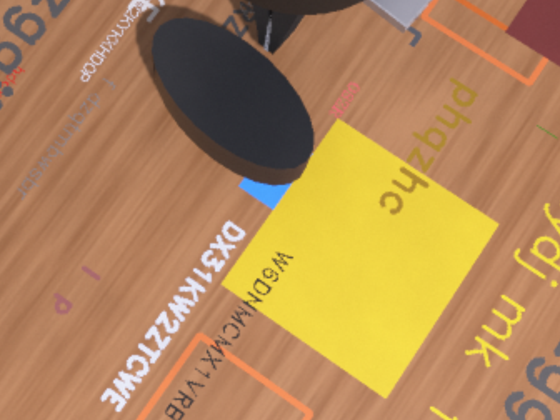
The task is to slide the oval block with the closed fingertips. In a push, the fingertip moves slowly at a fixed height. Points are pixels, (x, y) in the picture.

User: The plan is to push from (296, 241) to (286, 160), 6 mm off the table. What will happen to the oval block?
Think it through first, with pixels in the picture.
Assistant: In the picture, it goes mostly up.
The center of mass is at (231, 102). Projected to the push's height, it's at (230, 108).
The push's line passes right of the center of mass.
Pushing up, right of the center of mass, turns it counterclockwise.
Answer: It slides, and turns counterclockwise by about 15° (seen from above).
